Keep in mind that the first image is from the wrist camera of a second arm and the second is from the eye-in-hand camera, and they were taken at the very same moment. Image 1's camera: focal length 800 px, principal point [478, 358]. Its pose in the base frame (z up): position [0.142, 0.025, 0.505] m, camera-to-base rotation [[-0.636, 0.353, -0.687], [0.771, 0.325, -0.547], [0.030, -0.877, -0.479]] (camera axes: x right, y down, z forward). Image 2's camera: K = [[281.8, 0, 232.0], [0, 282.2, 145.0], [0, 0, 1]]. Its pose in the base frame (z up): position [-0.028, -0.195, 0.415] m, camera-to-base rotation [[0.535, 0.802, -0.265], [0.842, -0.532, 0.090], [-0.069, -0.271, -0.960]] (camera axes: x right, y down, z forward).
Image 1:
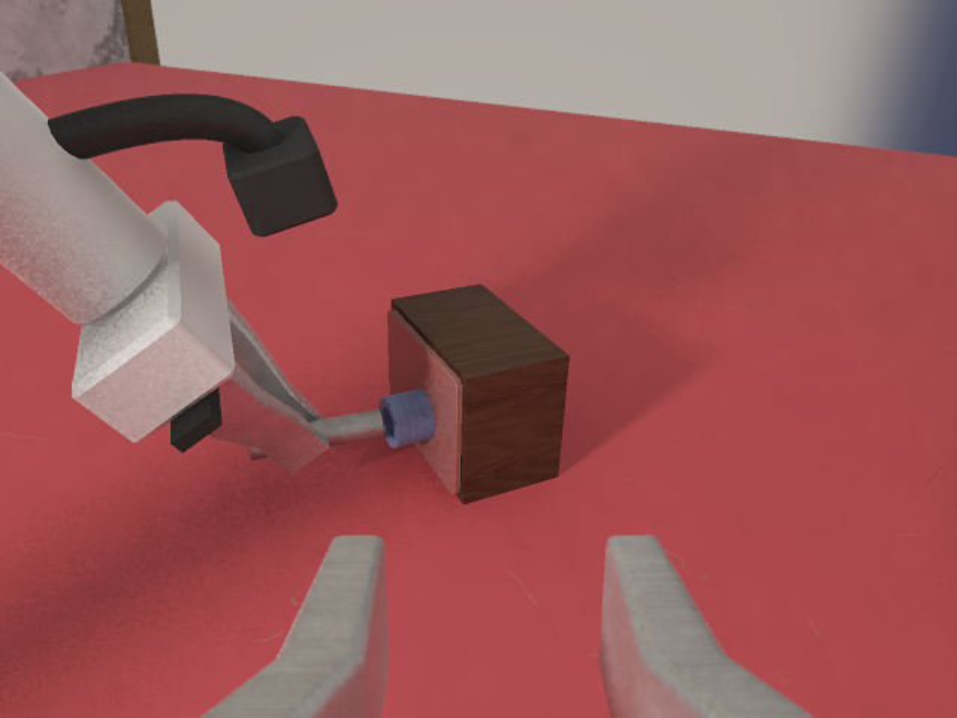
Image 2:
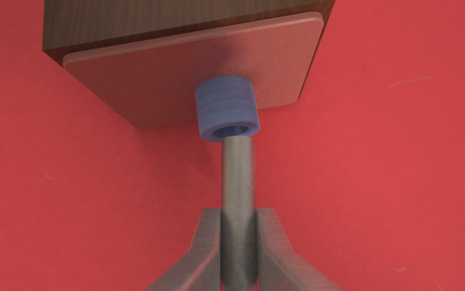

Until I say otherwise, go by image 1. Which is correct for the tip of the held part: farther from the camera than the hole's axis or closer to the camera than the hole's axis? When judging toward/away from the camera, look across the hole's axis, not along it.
Closer

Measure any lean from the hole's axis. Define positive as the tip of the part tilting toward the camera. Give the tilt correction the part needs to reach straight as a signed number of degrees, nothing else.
-8

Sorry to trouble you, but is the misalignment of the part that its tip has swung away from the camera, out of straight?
No
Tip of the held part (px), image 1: [380, 423]
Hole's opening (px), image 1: [387, 422]
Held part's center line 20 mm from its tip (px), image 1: [333, 431]
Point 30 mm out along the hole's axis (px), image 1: [319, 439]
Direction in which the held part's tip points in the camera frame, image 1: [0.95, -0.15, 0.27]
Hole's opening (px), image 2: [230, 133]
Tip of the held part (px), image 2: [237, 140]
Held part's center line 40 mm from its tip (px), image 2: [238, 260]
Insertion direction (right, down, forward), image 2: [-0.15, -0.95, 0.28]
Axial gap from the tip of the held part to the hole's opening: 4 mm
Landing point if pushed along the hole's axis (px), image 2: [236, 130]
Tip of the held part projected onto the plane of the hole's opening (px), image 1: [389, 421]
